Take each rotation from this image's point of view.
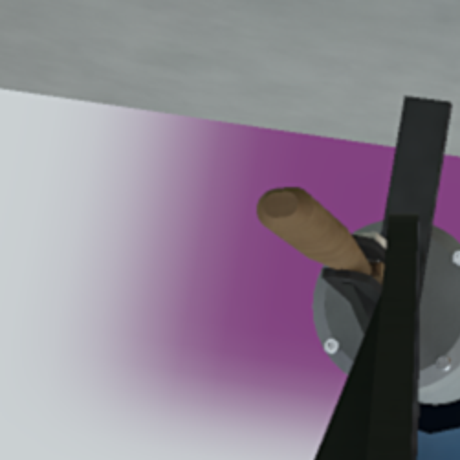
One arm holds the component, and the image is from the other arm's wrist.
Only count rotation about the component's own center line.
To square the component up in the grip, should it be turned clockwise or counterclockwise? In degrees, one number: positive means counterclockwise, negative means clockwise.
-13.5
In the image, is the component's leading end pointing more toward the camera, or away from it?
Toward
